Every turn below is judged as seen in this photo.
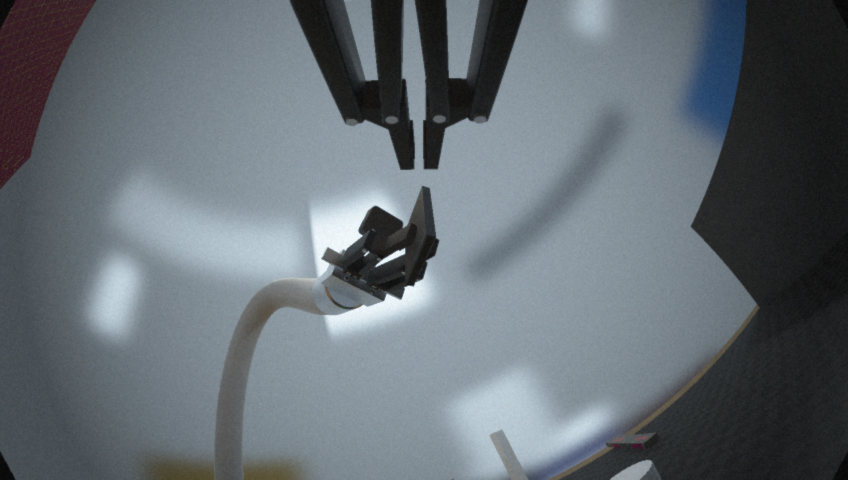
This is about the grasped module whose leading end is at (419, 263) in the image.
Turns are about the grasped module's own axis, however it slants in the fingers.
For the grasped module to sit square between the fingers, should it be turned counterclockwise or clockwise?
clockwise
